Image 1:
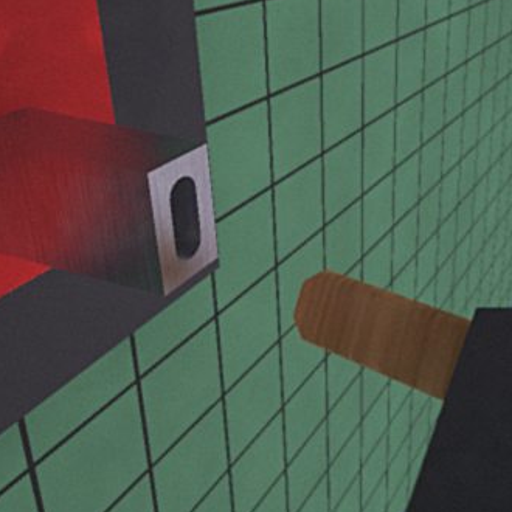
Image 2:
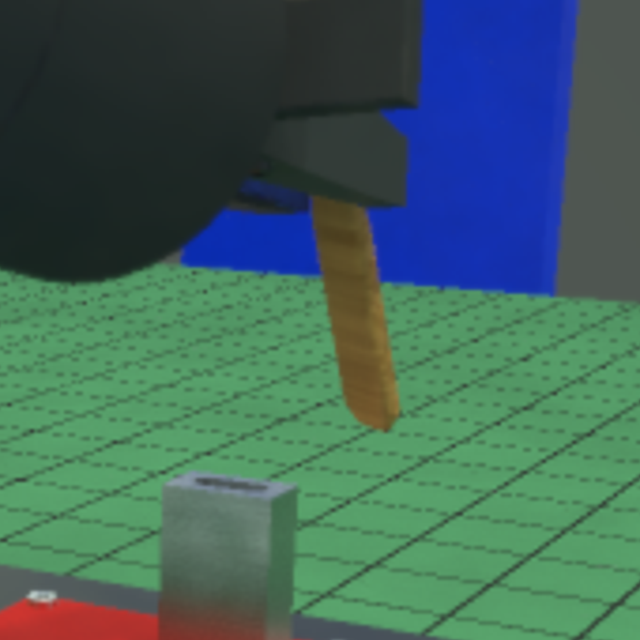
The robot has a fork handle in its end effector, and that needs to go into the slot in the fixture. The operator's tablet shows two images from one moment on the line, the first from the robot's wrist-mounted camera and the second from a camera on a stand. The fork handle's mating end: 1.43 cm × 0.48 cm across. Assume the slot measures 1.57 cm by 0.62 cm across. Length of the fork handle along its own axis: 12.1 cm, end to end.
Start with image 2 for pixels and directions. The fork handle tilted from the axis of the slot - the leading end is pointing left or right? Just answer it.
right
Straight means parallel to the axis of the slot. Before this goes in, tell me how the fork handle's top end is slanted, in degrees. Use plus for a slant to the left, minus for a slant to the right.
+12°
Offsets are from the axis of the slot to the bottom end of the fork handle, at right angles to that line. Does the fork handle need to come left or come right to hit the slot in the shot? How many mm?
Left, 27.2 mm
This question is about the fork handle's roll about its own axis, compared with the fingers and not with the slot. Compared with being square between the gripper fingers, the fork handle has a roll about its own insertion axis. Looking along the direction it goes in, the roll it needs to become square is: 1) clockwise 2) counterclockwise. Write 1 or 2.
2
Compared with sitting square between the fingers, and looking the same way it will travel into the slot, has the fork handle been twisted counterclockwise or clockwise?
clockwise
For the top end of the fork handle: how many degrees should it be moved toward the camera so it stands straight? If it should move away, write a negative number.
-13°
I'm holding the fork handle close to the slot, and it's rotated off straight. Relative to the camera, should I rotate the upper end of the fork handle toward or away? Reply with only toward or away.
away
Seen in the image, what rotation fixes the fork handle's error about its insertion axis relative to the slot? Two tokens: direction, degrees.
anticlockwise 31
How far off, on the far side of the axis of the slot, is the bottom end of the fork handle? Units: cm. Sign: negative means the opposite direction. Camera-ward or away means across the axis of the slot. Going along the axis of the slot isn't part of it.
0.54
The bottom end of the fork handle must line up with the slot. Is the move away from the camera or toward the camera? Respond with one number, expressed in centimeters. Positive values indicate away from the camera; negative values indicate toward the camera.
-0.54
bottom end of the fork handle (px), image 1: [303, 299]
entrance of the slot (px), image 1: [186, 218]
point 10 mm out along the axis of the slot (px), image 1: [237, 230]
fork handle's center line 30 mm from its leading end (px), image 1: [419, 345]
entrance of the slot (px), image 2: [230, 484]
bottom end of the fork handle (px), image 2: [375, 424]
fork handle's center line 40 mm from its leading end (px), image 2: [341, 230]
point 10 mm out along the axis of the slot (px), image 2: [232, 434]
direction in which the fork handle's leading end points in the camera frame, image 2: [0.24, 0.87, 0.44]
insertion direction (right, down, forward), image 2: [0.00, 0.96, 0.27]
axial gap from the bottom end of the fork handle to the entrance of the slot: 1.18 cm
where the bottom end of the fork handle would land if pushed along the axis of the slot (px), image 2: [372, 483]
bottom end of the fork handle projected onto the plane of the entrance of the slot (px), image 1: [250, 286]
